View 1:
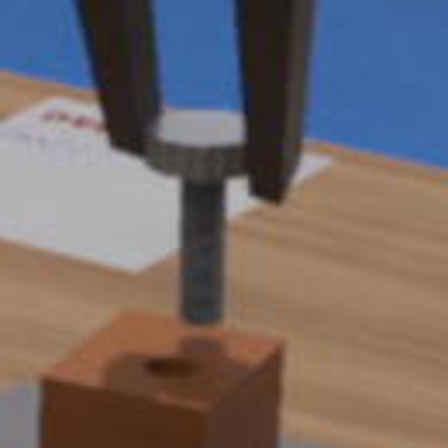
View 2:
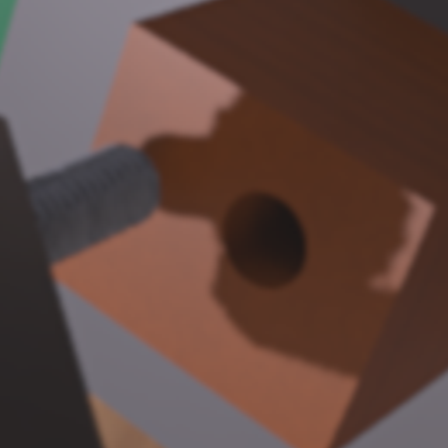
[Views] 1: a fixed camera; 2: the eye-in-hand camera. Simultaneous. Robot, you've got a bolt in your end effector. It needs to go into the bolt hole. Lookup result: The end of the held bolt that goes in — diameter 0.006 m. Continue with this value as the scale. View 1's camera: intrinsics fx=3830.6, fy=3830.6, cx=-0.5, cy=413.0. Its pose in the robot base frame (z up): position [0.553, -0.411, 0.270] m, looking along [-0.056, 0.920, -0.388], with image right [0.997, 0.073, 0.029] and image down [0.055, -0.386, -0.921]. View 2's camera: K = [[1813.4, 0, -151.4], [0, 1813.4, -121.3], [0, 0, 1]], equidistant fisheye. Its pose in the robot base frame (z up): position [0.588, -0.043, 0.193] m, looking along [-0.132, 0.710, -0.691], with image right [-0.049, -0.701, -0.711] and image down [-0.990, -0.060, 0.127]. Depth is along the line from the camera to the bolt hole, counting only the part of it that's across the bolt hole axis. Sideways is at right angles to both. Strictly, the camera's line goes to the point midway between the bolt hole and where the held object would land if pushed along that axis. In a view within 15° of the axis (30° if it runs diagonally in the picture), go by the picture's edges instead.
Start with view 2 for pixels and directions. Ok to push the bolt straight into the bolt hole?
No. Shift the bolt 7.5 mm toward the bottom of the picture and 6.5 mm nearer to the camera. Then push it straight in.
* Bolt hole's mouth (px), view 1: [170, 367]
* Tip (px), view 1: [200, 319]
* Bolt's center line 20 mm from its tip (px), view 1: [203, 165]
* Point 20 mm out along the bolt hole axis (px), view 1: [178, 211]
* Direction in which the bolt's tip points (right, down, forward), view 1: [0.00, 0.93, 0.38]
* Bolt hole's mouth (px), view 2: [264, 240]
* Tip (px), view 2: [128, 182]
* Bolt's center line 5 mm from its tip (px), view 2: [82, 203]
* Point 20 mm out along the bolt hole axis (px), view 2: [79, 334]
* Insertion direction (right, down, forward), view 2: [0.71, -0.13, 0.69]
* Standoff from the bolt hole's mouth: 2.7 mm
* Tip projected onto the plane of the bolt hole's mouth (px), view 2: [151, 172]
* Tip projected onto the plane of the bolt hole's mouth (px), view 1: [199, 340]
